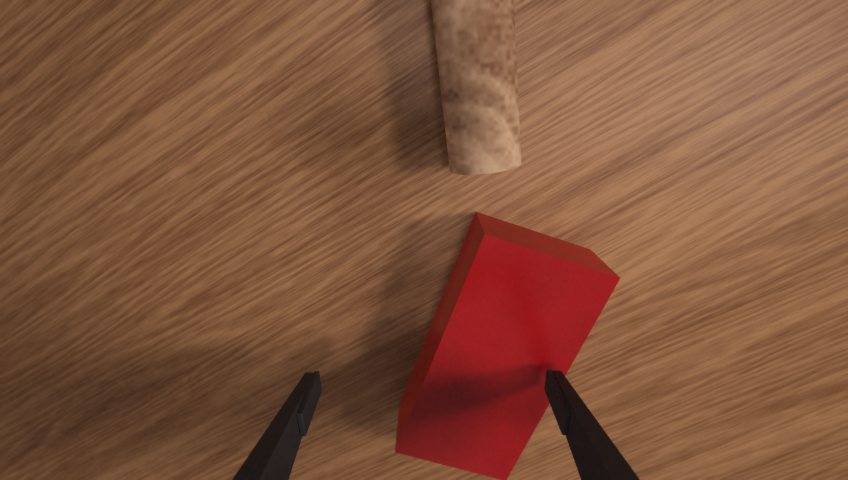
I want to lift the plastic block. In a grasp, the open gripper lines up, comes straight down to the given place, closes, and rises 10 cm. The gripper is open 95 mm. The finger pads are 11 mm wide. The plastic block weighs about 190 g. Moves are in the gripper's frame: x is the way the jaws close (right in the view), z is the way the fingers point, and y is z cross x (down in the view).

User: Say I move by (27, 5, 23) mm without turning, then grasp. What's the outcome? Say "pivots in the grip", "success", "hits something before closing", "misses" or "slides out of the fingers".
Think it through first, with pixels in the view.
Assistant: Open fingertips: (390, 356) and (587, 355)
Their height above the table: 13 mm
Way in: clear.
The fingers overlap it by 18 mm from their tips.
Width at the pads: 63 mm
Once gripped, the pads press on it about 20° from head-on.
Weight: about 190 g
Center of mass: (491, 351), 5 mm horizontally from the middle of where it's gripped
The pads can hold that.
Answer: success

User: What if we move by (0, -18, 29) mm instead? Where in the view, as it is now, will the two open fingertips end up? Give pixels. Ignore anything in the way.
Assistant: (332, 309) and (530, 307)

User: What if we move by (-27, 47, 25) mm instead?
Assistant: (291, 421) and (471, 420)

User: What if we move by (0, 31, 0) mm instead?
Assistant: (328, 437) and (538, 436)

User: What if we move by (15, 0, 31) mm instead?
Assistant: (366, 338) and (557, 336)

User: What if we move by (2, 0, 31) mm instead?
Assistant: (341, 337) and (531, 336)

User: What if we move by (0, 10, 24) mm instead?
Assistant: (335, 364) and (528, 363)
